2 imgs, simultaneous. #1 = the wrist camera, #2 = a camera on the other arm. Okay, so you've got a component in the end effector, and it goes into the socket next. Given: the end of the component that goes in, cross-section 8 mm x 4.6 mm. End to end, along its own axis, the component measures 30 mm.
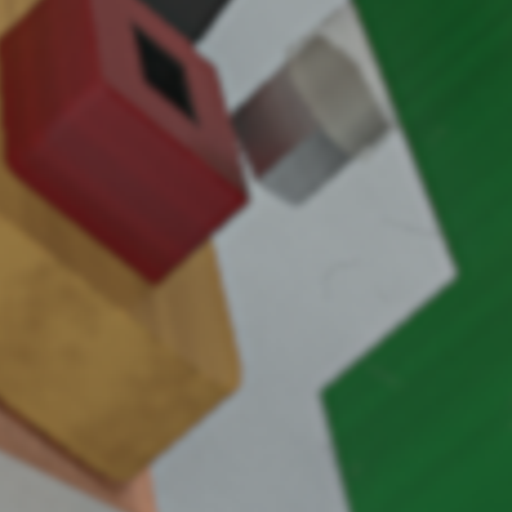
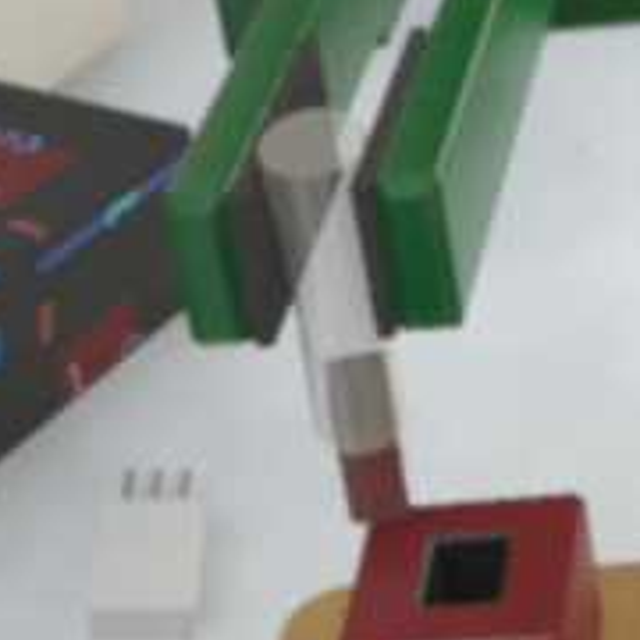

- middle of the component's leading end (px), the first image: (259, 163)
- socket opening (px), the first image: (164, 72)
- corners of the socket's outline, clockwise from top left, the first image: (133, 22), (182, 63), (197, 124), (145, 82)
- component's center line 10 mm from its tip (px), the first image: (351, 80)
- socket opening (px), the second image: (464, 568)
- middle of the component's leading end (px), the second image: (379, 497)
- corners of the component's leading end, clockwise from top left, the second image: (351, 478), (403, 470), (408, 516), (355, 525)
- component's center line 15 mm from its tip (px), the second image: (346, 322)
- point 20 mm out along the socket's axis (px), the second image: (422, 328)
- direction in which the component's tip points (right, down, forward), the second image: [0.13, 0.87, 0.47]
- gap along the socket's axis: 2.0 mm
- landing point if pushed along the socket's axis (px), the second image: (384, 519)
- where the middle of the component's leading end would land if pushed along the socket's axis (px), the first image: (241, 179)

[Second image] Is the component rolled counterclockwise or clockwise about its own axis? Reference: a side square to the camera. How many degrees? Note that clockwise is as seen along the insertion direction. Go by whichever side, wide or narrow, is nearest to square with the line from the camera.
clockwise, 3°

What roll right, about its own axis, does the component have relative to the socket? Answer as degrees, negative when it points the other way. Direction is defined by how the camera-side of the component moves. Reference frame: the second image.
10

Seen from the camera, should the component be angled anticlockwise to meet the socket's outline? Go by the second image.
No

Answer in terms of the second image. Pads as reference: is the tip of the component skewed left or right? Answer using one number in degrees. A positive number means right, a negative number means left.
0

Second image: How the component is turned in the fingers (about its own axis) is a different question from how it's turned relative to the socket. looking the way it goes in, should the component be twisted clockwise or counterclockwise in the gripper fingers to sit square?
clockwise

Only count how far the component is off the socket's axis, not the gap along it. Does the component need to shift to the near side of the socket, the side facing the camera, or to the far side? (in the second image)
near
